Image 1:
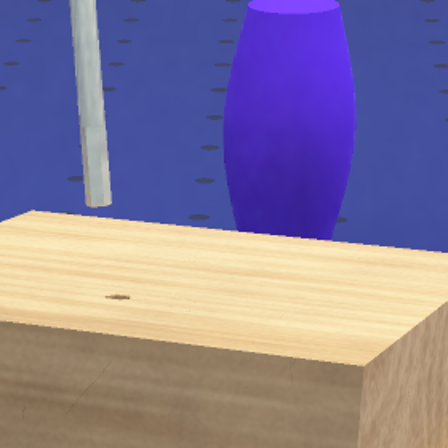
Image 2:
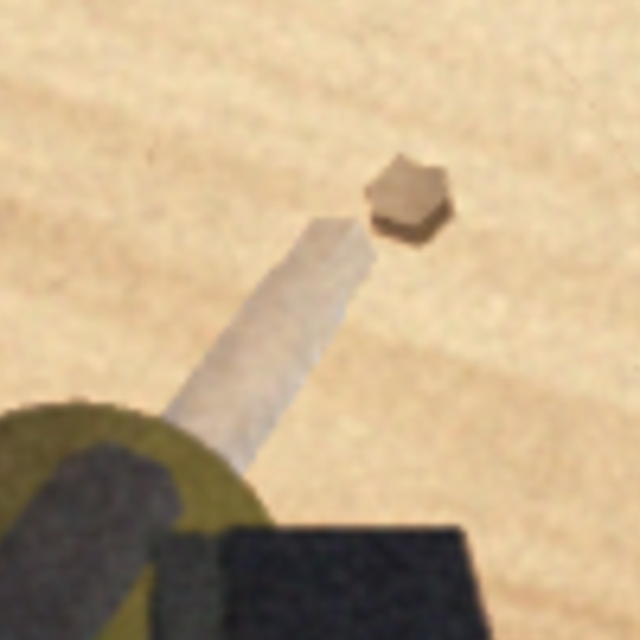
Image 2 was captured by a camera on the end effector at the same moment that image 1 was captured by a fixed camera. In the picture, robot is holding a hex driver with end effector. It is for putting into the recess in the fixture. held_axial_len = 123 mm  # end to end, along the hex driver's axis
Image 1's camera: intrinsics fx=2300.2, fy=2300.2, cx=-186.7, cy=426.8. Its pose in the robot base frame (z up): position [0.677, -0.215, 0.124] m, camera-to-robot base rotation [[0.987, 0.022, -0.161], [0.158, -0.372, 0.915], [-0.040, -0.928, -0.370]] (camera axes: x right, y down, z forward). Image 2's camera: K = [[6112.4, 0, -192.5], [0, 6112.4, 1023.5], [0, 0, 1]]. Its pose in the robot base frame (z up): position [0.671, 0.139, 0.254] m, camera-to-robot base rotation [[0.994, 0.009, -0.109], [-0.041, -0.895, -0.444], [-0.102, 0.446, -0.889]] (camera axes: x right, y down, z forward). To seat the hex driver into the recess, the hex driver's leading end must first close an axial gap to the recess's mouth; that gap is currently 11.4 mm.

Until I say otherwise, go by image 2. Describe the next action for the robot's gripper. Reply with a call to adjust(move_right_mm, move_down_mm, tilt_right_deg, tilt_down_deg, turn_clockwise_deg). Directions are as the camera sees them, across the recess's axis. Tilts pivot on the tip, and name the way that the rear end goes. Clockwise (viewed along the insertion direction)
adjust(3.0, 0.4, 8, 2, 16)
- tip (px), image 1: (99, 205)
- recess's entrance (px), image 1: (117, 296)
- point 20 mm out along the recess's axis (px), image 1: (126, 138)
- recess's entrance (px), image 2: (408, 203)
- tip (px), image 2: (335, 254)
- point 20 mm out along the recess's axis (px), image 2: (424, 319)
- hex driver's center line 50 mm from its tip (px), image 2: (129, 548)
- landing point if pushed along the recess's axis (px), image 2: (330, 191)
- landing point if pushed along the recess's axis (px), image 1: (94, 294)
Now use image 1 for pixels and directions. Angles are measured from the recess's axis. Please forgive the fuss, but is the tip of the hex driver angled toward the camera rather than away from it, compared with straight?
Yes
